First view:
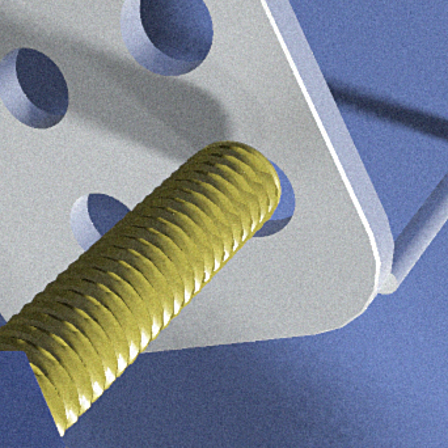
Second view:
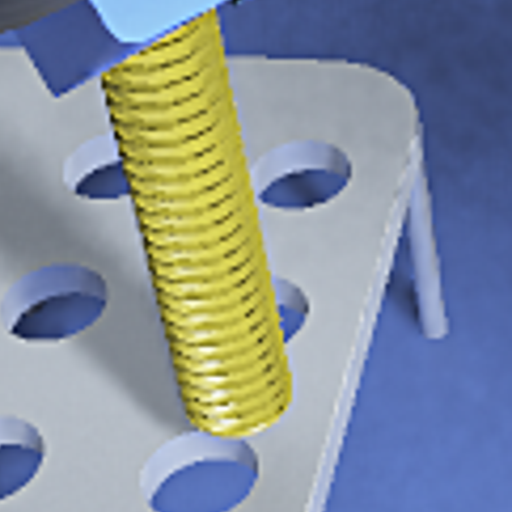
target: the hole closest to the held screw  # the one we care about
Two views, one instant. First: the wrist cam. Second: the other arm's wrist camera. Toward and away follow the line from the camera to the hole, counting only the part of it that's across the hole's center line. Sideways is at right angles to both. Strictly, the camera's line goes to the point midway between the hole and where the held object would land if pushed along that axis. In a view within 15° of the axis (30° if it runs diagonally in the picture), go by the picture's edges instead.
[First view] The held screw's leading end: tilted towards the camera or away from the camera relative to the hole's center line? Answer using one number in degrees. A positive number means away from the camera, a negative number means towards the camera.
0

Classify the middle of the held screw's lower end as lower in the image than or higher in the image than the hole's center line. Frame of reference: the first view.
higher

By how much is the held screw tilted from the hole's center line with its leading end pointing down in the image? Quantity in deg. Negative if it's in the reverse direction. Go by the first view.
0

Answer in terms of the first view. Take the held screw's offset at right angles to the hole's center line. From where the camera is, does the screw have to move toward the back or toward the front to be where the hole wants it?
back

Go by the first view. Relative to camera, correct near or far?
Far
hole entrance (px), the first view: (246,194)
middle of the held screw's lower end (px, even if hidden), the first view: (235,182)
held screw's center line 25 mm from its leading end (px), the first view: (158,257)
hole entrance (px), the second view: (199,474)
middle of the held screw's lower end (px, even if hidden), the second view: (239,399)
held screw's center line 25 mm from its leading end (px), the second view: (210,275)
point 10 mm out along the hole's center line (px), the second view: (187,429)
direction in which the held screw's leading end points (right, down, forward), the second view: [0.05, 0.73, 0.68]
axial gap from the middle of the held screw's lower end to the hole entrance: 10.1 mm
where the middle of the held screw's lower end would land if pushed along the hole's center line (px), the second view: (250,445)
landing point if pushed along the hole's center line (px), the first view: (262,155)

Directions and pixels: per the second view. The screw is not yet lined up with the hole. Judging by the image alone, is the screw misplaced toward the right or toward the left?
Toward the right
